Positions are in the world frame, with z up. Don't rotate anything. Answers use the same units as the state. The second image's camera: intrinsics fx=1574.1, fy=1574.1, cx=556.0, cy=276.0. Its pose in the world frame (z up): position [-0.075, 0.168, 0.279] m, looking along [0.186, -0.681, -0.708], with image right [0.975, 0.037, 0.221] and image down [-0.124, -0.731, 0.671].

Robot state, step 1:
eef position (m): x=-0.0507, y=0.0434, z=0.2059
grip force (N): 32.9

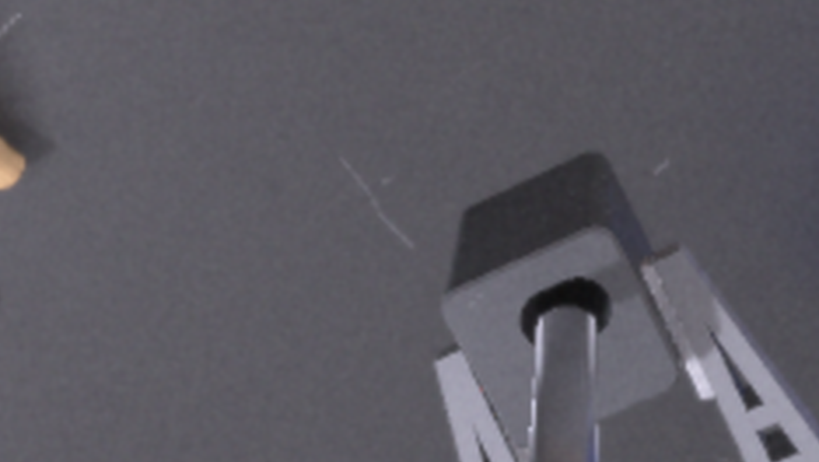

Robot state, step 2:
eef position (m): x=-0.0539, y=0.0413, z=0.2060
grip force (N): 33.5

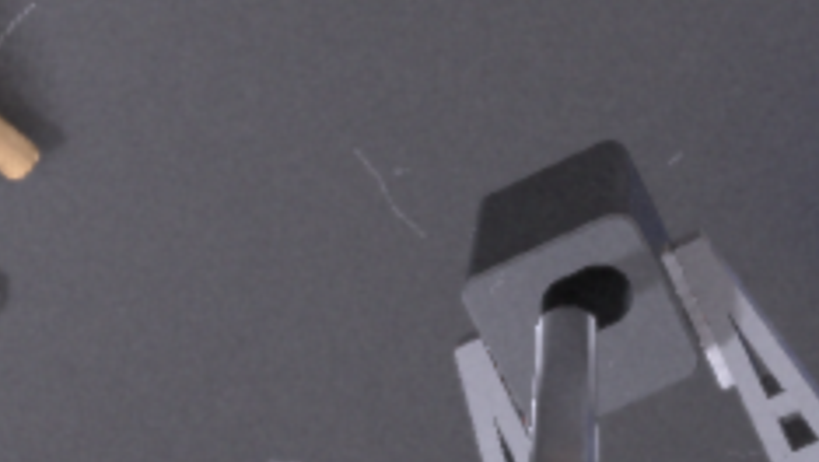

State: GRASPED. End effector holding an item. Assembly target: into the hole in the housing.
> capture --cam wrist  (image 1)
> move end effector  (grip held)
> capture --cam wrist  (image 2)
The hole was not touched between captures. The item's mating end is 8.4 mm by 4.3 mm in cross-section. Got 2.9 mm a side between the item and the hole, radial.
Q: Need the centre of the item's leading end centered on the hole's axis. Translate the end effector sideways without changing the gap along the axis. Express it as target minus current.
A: x=0.0029, y=0.0014, z=0.0001
